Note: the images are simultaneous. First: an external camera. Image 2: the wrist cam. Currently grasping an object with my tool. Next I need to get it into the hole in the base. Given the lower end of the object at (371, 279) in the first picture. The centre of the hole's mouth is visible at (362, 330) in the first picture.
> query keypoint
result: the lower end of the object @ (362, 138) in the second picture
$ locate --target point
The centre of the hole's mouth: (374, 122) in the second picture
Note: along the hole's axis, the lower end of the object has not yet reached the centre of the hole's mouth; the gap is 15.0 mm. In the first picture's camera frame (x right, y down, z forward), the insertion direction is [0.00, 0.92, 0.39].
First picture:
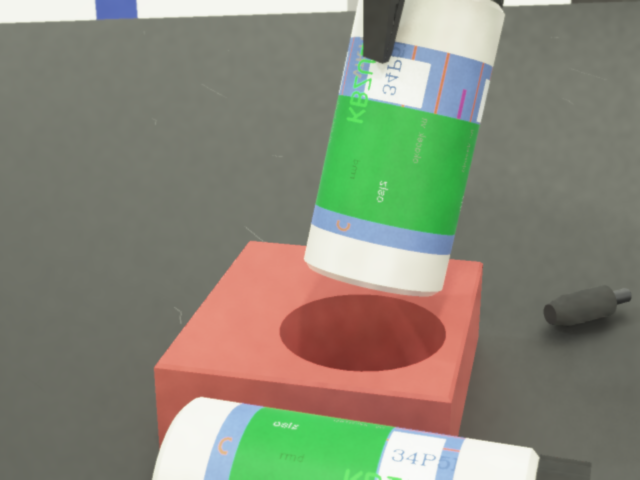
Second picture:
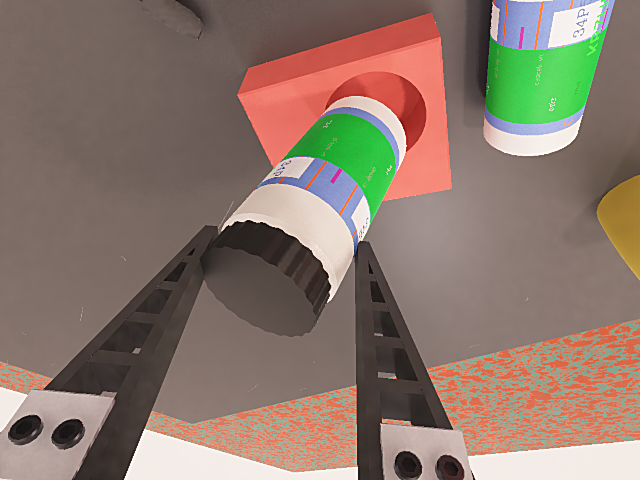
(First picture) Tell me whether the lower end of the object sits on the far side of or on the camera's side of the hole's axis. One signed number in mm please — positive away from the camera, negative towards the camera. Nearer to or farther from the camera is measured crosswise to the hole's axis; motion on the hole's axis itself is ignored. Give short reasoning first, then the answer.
The first picture: leading end at (371, 279), hole at (362, 330)
The second picture: leading end at (362, 138), hole at (374, 122)
Let g be the gap along the axis, d the offset away from the first picture's camera, and s the offset to the right in the first picture
s ≈ 2.6 mm
In the first picture it looks 15.8 mm out along the axis: 0.89 g + 0.46 d = 15.8
In the second picture it looks -5.9 mm across the axis (right is positive): -0.94 d - 0.33 s = -5.9
Solving: g = 15.0 mm, d = 5.4 mm
Final answer: +5.4
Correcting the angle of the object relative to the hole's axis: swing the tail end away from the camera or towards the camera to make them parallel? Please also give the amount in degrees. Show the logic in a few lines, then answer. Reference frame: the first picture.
If it were straight, the object would be seen about 65° from end-on
It's seen about 82° from end-on
Its tail end leans 82 - 65 = 17° away from the camera, so its leading end points towards the camera
Final answer: Towards, 17°
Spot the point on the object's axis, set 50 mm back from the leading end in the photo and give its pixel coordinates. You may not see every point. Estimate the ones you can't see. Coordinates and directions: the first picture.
(406, 121)
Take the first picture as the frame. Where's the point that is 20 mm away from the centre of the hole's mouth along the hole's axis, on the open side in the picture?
(363, 271)
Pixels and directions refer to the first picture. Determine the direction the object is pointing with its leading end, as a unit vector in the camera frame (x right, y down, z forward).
[-0.21, 0.97, 0.12]
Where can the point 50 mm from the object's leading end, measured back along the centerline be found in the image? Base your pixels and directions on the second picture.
(320, 199)
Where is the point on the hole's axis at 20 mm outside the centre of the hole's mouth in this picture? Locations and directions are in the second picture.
(375, 144)
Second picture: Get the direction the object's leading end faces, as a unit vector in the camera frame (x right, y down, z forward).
[0.40, -0.66, 0.63]
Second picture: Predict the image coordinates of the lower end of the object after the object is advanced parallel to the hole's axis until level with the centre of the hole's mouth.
(362, 122)
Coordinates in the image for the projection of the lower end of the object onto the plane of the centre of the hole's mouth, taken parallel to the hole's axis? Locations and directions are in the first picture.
(370, 322)
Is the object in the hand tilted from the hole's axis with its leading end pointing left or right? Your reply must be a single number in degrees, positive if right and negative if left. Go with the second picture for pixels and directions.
+19
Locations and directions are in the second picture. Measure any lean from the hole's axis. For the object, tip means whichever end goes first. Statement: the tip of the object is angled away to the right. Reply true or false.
true
